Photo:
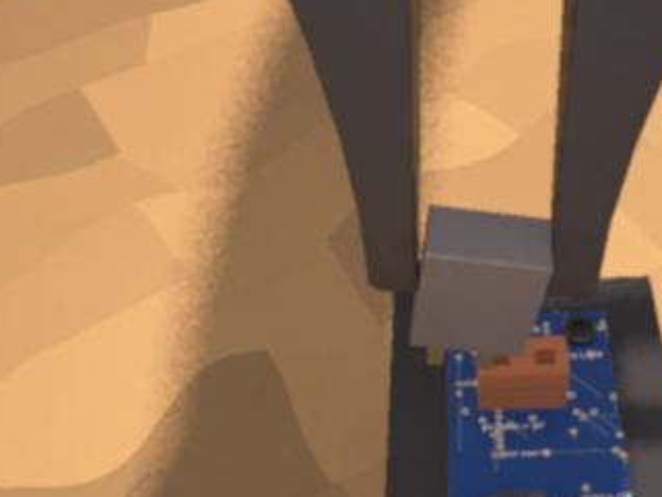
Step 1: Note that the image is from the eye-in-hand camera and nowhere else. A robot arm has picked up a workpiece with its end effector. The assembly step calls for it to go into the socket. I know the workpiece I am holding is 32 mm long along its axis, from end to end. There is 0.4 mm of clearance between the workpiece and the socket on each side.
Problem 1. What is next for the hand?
Tilt the workpiece's top 9 degrees left and 5 degrees farther from the camera, pivoting on its bottom. Turn it 3 degrees counterclockwise, as seen from its top. Move the workpiece 11 mm right and 8 mm farther from the camera. Then push it straight in.
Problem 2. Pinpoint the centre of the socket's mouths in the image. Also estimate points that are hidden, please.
(522, 355)
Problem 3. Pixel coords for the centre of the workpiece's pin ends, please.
(459, 360)
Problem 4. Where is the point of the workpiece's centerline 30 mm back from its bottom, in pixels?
(487, 246)
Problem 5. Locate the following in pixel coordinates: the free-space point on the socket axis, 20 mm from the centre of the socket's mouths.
(524, 280)
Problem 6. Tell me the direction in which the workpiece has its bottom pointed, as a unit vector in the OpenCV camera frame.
[-0.14, 0.59, 0.80]
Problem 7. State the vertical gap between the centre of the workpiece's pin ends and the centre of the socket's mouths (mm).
9 mm
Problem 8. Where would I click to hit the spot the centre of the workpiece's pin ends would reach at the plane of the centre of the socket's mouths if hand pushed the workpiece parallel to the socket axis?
(461, 393)
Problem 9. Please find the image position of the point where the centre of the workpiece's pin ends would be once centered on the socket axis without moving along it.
(523, 322)
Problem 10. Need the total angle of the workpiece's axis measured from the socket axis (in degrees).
10 degrees
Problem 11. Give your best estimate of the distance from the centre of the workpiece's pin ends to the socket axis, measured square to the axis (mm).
13 mm
